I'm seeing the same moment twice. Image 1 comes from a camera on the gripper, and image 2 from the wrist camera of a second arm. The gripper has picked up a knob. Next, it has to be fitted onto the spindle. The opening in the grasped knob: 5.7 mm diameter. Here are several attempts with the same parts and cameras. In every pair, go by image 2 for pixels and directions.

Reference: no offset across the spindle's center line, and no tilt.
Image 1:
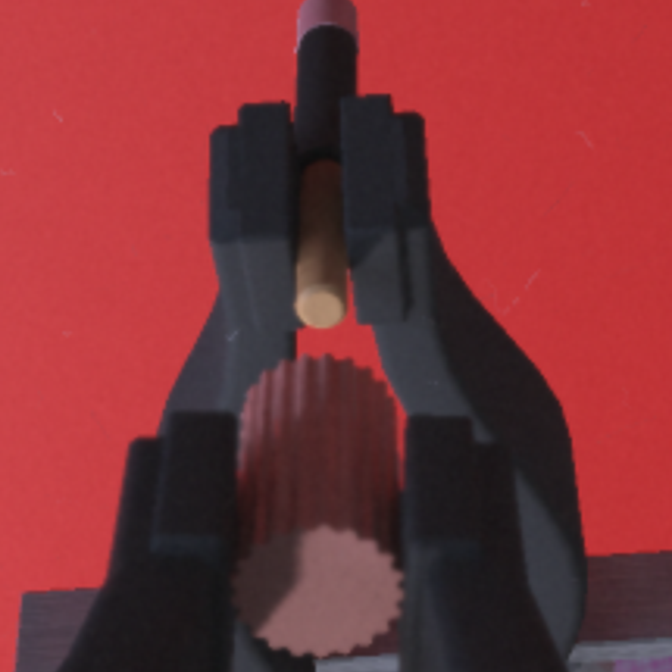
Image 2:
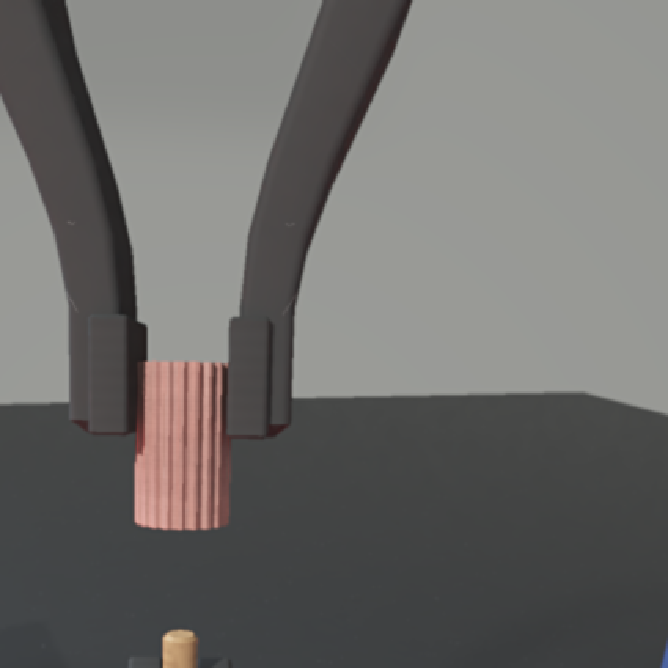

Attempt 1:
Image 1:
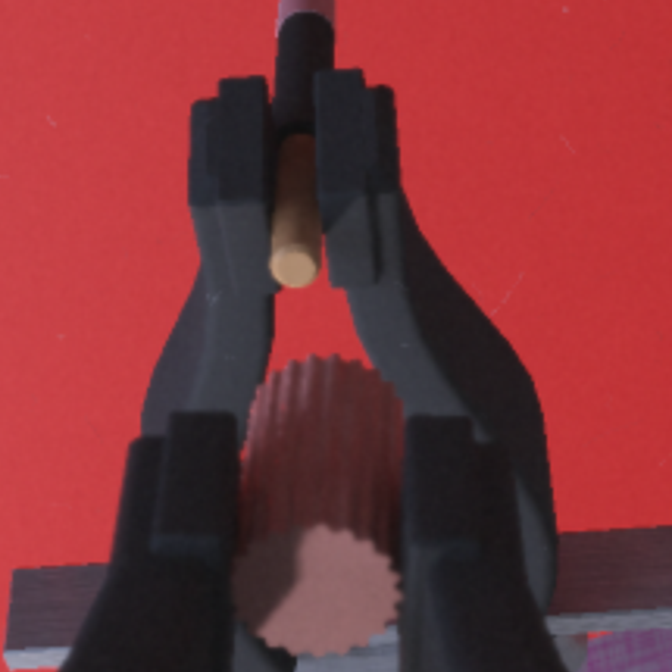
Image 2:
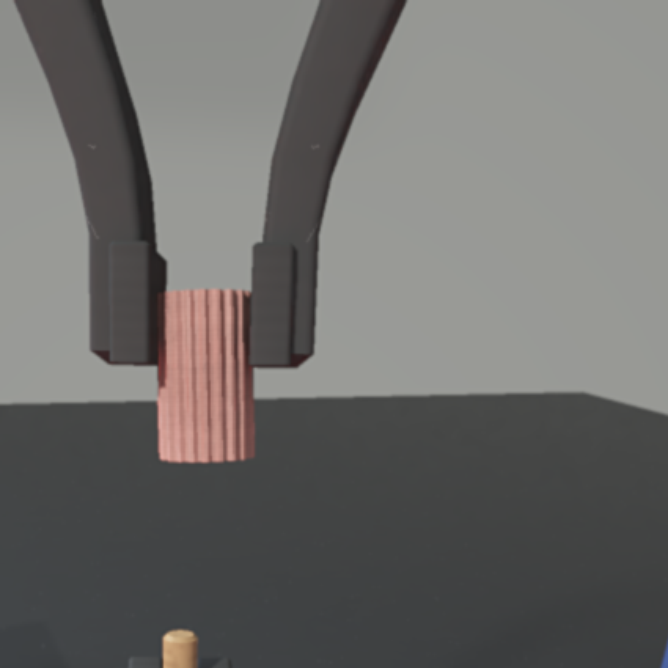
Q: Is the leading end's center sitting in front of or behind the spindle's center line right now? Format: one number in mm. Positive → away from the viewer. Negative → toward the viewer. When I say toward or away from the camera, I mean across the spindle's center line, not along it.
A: +0.5

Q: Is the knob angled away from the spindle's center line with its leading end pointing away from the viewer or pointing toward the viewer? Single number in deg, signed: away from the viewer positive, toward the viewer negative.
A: +0.7

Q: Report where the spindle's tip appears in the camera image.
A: [180, 634]

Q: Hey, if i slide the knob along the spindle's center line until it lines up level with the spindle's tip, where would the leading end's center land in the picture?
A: [204, 633]

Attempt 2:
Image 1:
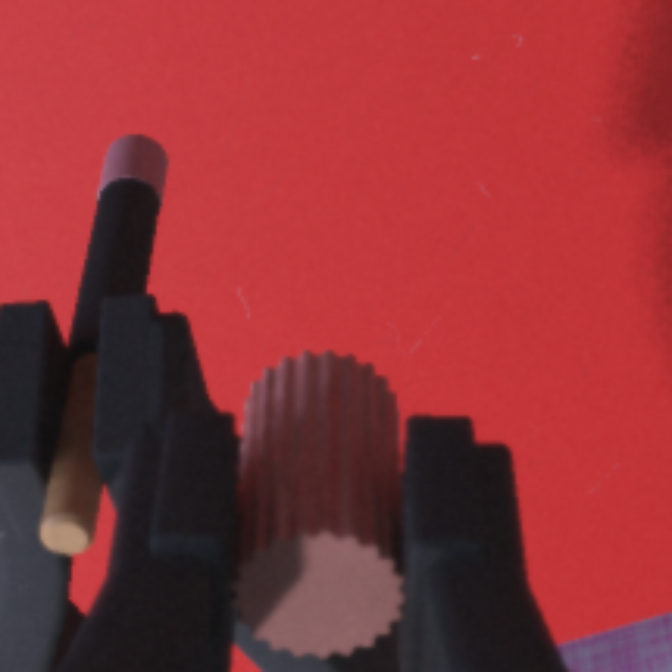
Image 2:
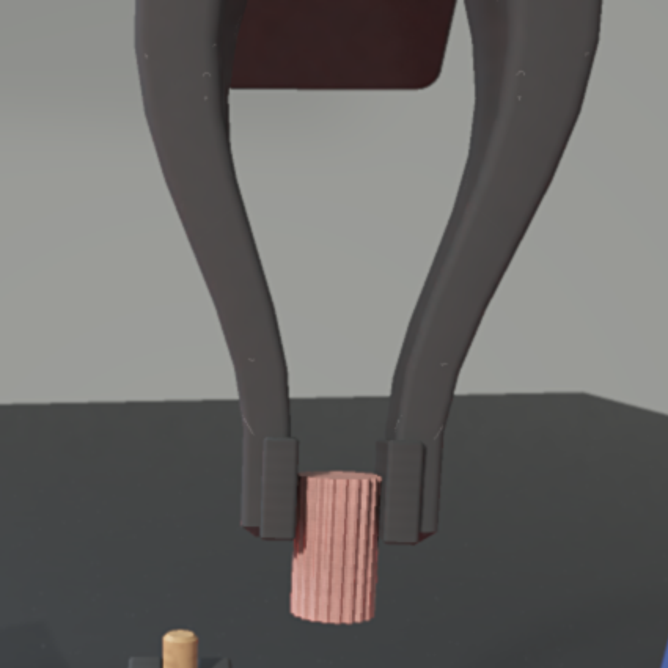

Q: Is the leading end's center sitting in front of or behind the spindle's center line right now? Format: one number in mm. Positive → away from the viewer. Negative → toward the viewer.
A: +16.5

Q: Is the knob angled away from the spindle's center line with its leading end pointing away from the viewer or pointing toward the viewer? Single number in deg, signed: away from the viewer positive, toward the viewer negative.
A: -0.1

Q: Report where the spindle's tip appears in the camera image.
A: [180, 634]

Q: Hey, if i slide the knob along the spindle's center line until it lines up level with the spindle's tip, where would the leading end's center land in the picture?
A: [332, 613]

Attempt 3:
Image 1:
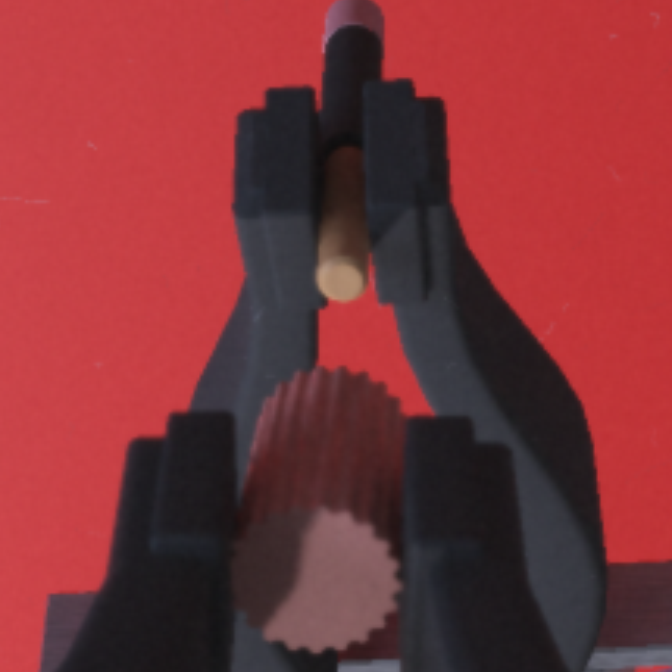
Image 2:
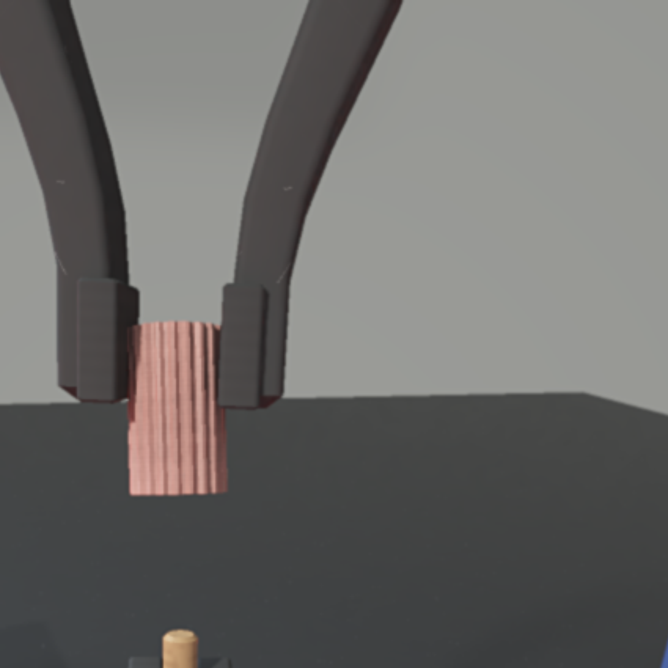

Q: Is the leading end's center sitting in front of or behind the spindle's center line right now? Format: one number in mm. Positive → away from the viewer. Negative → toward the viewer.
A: -3.0

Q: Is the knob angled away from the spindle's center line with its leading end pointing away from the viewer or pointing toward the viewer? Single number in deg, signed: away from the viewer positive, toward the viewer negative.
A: -5.3

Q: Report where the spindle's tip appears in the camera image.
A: [180, 634]

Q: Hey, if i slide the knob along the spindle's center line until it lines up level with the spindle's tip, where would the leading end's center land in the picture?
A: [177, 639]
